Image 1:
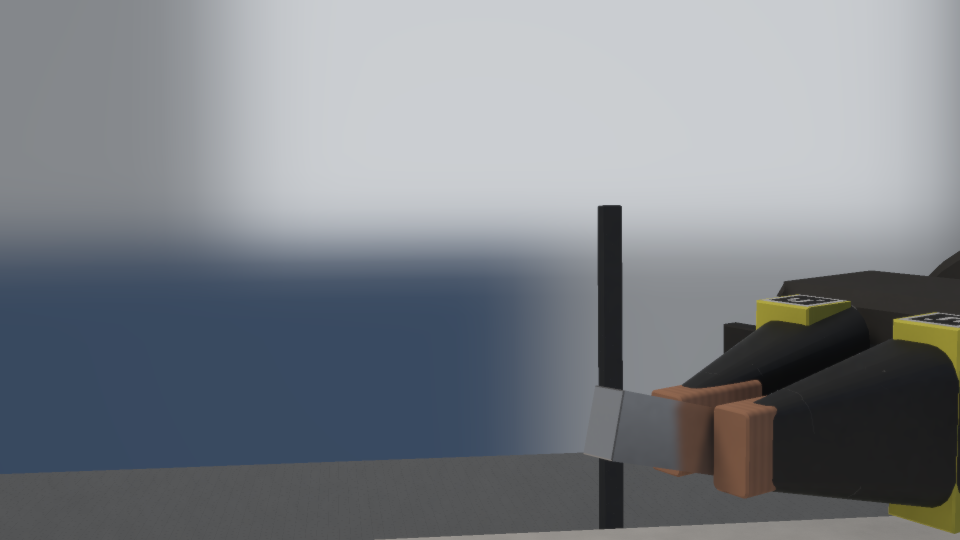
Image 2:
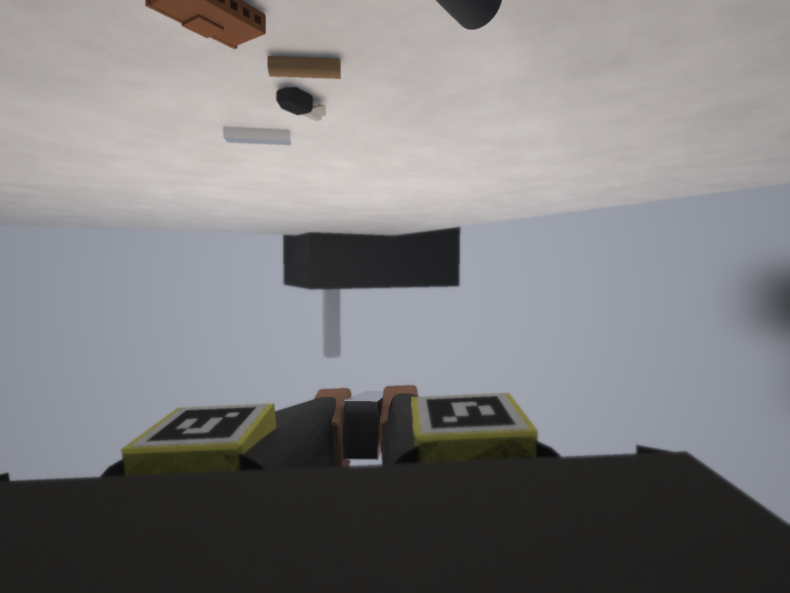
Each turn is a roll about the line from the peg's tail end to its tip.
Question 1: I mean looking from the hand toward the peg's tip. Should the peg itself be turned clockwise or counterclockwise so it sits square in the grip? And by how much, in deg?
3.0° counterclockwise

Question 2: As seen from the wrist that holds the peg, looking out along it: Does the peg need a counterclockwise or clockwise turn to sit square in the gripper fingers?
Counterclockwise
